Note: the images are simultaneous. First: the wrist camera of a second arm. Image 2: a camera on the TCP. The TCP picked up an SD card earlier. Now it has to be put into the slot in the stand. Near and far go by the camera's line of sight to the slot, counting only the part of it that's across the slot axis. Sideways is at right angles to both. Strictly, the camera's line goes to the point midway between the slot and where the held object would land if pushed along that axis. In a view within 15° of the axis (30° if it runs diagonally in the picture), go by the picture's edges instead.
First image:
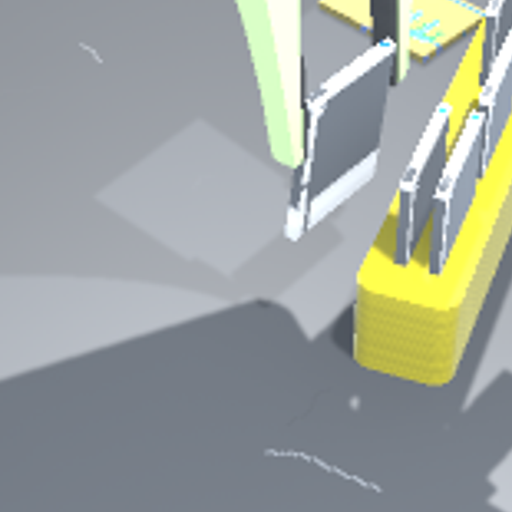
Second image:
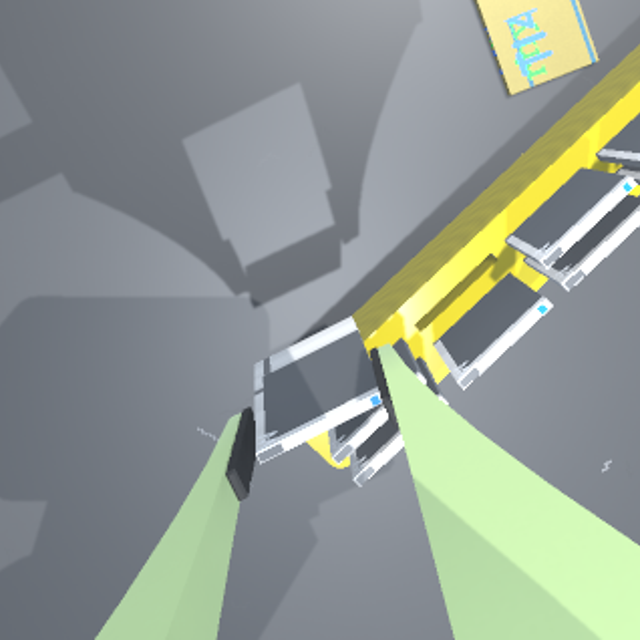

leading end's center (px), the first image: [330, 205]
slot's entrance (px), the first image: [461, 133]
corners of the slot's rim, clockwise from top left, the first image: [472, 97], [483, 99], [450, 172], [438, 169]
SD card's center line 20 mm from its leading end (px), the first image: [342, 122]
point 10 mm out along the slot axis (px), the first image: [465, 93]
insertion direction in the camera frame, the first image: [-0.05, 0.80, 0.60]
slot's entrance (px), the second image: [455, 292]
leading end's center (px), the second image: [305, 343]
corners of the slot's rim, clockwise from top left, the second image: [413, 325], [491, 252], [498, 259], [420, 332]
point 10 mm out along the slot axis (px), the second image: [469, 306]
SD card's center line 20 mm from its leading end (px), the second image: [314, 390]
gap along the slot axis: 2.4 mm
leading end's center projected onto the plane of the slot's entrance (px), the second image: [304, 339]
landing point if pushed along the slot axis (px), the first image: [329, 215]

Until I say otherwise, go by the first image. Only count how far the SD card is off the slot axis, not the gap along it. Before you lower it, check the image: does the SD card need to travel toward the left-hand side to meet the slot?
No

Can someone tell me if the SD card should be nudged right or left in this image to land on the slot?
It should be nudged right.

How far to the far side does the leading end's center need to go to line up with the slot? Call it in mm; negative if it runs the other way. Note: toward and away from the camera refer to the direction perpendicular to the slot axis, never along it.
26.9

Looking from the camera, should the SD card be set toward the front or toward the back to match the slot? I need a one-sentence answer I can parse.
It should be set toward the back.

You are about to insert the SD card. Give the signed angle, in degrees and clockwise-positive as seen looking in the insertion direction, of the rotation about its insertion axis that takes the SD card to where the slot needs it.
-18°

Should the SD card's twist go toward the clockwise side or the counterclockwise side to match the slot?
counterclockwise

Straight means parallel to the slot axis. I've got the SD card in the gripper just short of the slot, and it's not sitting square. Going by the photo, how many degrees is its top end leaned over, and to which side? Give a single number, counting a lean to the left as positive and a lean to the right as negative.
-5°

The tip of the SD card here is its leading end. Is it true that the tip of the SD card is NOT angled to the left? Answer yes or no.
no

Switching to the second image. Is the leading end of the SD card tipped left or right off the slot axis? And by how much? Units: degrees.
2° left

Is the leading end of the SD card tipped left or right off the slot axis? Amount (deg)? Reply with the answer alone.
2° left
